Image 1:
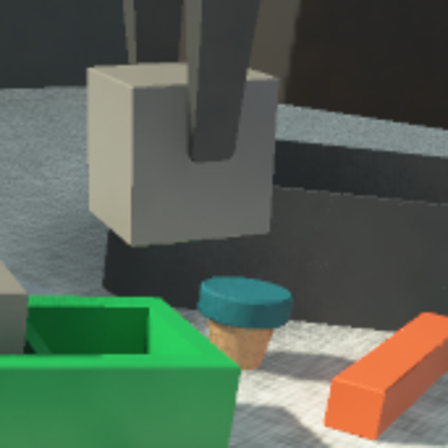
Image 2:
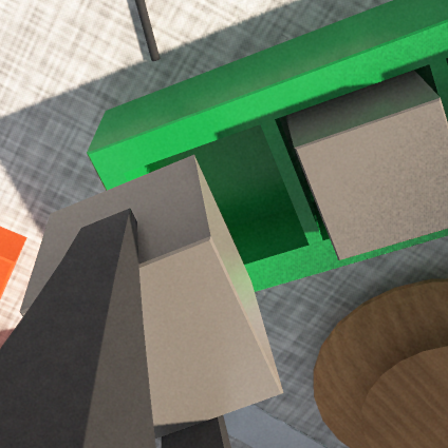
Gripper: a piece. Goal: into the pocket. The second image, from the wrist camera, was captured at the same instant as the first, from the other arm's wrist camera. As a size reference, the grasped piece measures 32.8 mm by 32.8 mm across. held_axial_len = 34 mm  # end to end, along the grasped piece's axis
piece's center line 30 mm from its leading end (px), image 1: (178, 92)
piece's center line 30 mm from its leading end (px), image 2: (155, 337)
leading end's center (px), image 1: (175, 222)
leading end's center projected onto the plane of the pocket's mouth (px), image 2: (164, 178)
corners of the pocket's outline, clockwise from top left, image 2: (123, 173), (260, 124), (309, 245), (179, 284)
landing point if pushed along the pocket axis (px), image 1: (158, 346)

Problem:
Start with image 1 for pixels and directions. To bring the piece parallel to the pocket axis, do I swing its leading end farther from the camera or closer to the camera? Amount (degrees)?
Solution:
closer, 3.8°
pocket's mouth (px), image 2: (217, 209)
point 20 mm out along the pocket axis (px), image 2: (217, 253)

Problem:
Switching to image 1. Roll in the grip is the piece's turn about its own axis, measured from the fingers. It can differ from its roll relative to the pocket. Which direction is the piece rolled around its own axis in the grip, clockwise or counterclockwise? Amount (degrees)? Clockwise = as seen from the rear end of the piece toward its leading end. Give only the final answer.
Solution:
0.0°
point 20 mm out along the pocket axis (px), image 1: (114, 252)
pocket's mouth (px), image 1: (105, 328)
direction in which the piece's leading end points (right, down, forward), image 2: [-0.02, -0.32, 0.95]
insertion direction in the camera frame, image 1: [-0.09, 0.93, 0.36]
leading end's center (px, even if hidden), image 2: (153, 247)

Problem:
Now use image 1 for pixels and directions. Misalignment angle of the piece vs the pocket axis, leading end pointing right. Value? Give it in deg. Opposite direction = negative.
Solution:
6.4

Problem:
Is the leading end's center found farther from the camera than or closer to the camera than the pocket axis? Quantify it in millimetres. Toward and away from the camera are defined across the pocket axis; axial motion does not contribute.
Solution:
closer, 9.2 mm

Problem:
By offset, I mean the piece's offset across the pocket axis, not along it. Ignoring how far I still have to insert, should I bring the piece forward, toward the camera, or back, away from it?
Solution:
I should bring it back.
